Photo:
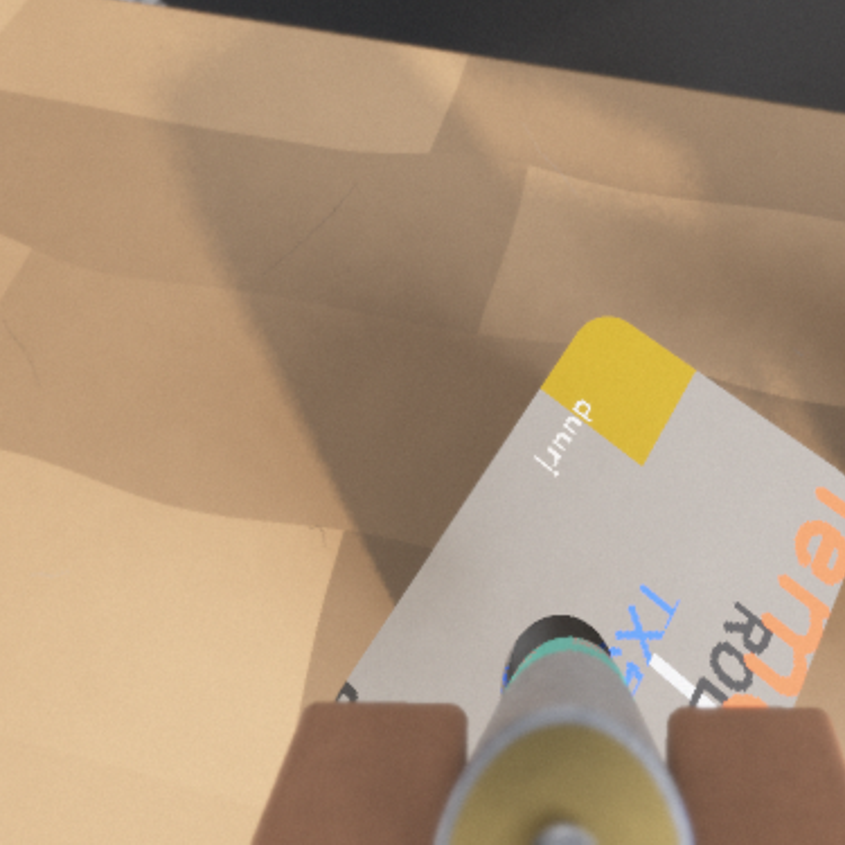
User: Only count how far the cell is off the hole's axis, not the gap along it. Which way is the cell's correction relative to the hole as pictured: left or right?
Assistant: Left

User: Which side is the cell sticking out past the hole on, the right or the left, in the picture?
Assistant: right
